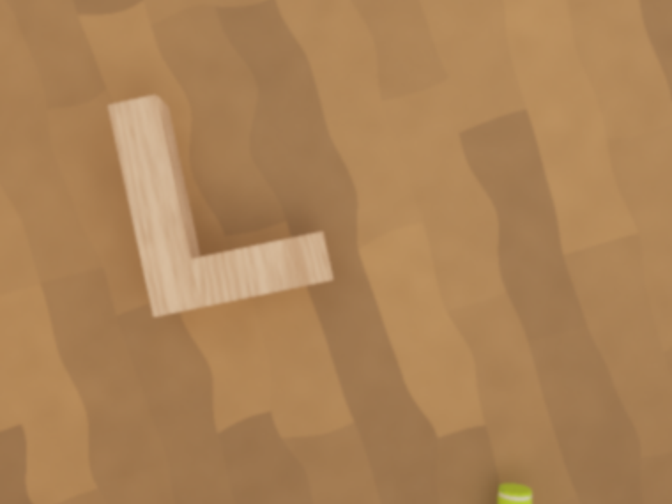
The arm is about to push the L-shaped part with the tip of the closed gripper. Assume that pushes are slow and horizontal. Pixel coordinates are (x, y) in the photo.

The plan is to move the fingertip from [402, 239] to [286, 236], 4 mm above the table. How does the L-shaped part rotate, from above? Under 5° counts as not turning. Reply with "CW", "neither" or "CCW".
neither
